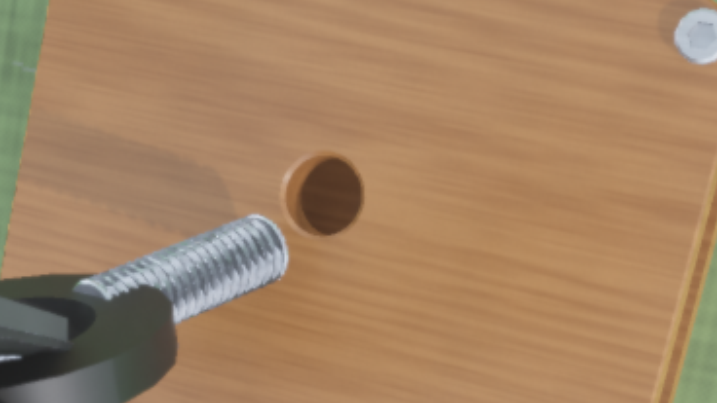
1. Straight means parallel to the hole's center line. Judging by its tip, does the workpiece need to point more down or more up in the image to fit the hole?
down
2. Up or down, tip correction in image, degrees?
Down 19°
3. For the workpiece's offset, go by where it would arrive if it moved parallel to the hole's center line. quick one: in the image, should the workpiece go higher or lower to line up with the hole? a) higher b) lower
a
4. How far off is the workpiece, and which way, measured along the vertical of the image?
7.7 mm toward the bottom
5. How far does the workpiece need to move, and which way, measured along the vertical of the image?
7.7 mm toward the top
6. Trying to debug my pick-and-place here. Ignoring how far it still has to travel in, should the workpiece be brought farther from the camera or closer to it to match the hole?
Closer
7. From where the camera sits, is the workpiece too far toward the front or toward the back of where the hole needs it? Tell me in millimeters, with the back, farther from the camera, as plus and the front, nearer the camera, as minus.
+6.0 mm
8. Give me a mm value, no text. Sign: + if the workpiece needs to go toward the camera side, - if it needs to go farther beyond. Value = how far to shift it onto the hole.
6.0
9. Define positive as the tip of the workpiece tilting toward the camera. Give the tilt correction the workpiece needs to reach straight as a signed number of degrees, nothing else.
-26
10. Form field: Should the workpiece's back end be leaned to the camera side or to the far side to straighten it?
The back end should be leaned 26° to the camera side.
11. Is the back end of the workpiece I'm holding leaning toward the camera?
No.
